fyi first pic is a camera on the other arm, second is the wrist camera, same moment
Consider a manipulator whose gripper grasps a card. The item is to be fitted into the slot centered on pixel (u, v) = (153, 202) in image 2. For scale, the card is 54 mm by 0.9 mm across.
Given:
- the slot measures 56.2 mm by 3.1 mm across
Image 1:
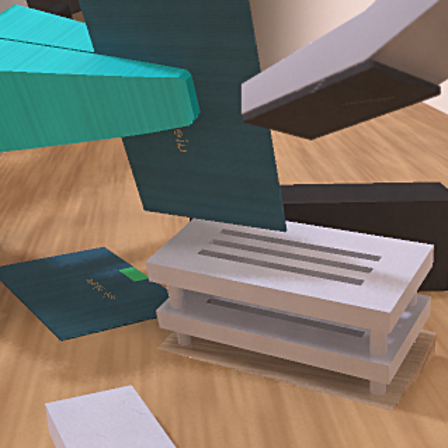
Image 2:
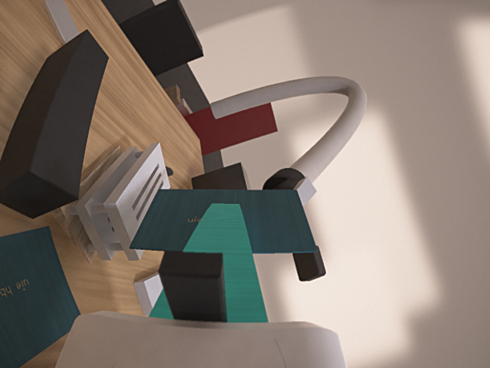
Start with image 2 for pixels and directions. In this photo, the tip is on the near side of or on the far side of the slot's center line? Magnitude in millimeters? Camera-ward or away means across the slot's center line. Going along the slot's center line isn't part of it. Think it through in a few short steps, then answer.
Image 2: tip at [145, 214], slot at [153, 202]
Image 1: tip at [212, 220], slot at [277, 266]
Let g be the gap along the axis, d the offset away from image 2's camera, and s the offset downward in image 2
s ≈ 6.9 mm
In image 2 it looks -4.7 mm out along the axis: 0.93 g + 0.37 d - 0.01 s = -4.7
In image 1 it looks 16.8 mm out along the axis: 0.85 g - 0.46 d - 0.25 s = 16.8
Solving: g = 6.4 mm, d = -28.5 mm
=> 28.5 mm to the near side

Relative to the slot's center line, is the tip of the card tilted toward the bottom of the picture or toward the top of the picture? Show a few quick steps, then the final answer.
Tip at [145, 214]
50 mm back along its center line: [237, 216]
If it were straight, that would be at [237, 207]
The difference has a component of 9.7 px toward the bottom of the picture
At about 1.95 px/mm, that's 9.7 / 1.95 = 5.0 mm
Its back end leans asin(5.0 / 50) = 6° that way, so its tip points toward the top of the picture
=> Up

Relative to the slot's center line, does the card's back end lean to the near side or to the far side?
Far side
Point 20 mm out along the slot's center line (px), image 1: [271, 207]
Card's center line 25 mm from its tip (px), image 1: [195, 151]
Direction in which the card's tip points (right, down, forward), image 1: [0.18, 0.70, 0.69]
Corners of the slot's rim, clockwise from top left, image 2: [162, 179], [163, 183], [141, 231], [139, 226]
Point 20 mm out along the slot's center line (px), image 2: [181, 199]
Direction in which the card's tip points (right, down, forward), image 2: [-1.00, -0.01, -0.01]
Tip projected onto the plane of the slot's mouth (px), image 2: [135, 215]
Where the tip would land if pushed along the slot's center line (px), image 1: [215, 237]
